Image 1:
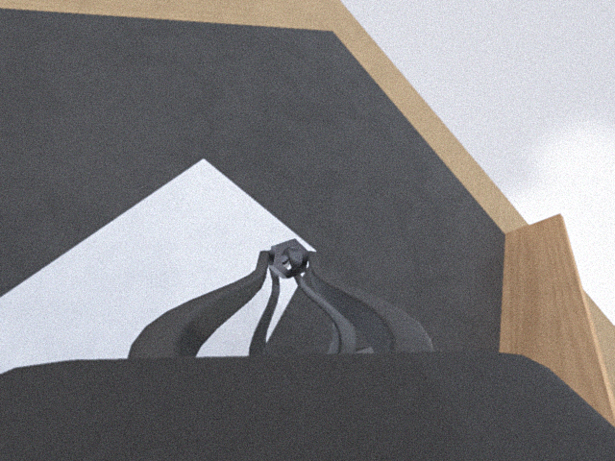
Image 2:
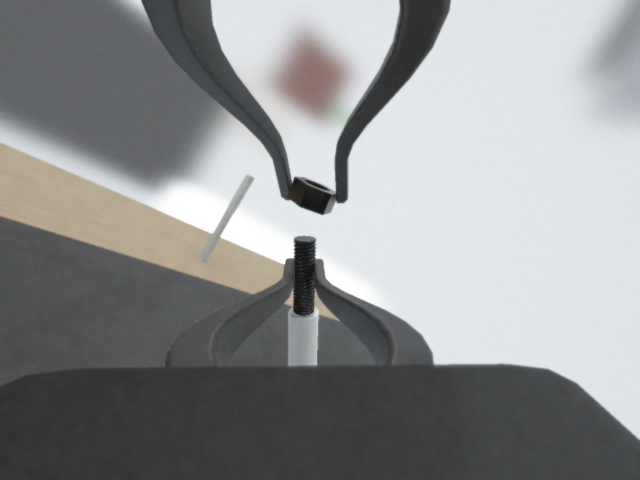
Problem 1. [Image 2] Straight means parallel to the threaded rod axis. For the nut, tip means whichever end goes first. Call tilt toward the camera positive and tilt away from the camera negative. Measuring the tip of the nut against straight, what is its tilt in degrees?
-6°

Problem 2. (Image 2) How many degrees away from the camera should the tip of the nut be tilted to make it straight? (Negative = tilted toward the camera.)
-6°

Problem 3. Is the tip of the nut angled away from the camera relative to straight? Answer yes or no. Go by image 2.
yes

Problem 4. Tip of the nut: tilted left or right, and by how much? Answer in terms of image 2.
Left by 20°

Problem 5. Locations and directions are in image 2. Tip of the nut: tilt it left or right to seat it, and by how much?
Right by 20°

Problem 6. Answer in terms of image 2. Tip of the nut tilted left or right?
Left

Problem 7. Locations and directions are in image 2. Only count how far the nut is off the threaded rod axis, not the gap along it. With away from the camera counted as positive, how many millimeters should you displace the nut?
4.2 mm

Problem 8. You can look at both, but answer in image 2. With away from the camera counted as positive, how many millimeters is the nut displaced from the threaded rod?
-4.2 mm

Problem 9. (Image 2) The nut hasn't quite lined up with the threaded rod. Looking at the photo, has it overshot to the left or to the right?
It has overshot to the right.

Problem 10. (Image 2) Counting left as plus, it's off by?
-1.5 mm
